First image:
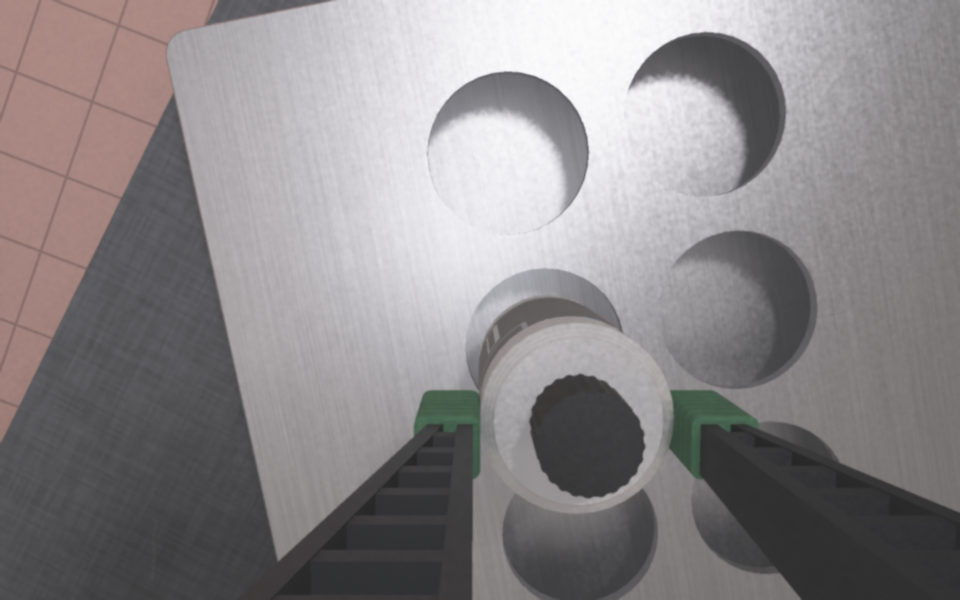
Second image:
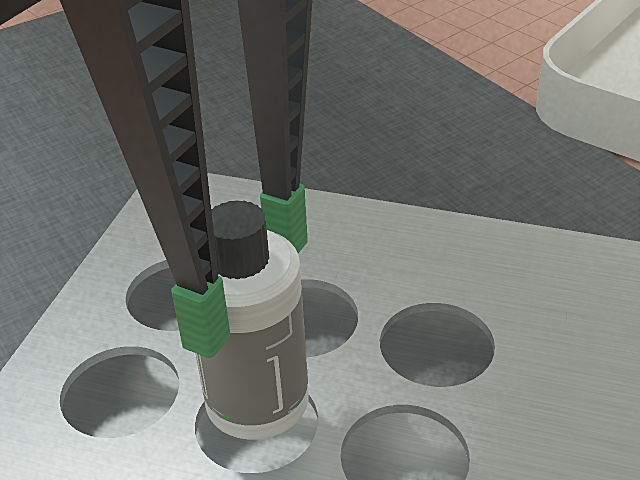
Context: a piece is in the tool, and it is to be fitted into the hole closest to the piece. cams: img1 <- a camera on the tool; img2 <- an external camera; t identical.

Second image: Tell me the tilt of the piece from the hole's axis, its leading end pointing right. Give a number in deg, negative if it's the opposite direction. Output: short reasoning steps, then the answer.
Leading end at (257, 402)
50 mm back along its center line: (240, 265)
If it were straight, that would be at (240, 265)
The difference has a component of 0.2 px left
At about 4.25 px/mm, that's 0.2 / 4.25 = 0.0 mm
Its back end leans asin(0.0 / 50) = 0° that way
=> 0
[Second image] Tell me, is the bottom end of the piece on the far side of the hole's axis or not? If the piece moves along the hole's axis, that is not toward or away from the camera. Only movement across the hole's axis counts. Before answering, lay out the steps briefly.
Leading end at (257, 402), hole at (256, 421)
Gap along the axis ≈ 9.6 mm
Pushed straight in, it lands at (260, 424)
Its miss has a component of 3.8 px to the near side
Scale that way ≈ 2.85 px/mm
Offset = 3.8 / 2.85 = 1.3 mm
=> no
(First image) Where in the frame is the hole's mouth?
(544, 347)
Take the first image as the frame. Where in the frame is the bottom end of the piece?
(546, 362)
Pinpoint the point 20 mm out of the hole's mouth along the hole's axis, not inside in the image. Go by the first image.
(553, 362)
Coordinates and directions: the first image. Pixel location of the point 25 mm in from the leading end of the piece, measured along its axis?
(559, 385)
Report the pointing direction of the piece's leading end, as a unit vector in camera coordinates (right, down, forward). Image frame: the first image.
[0.00, -0.08, 1.00]
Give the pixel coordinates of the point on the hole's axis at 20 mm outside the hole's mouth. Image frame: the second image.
(250, 373)
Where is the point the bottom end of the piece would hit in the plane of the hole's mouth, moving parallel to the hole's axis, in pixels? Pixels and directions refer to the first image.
(542, 354)
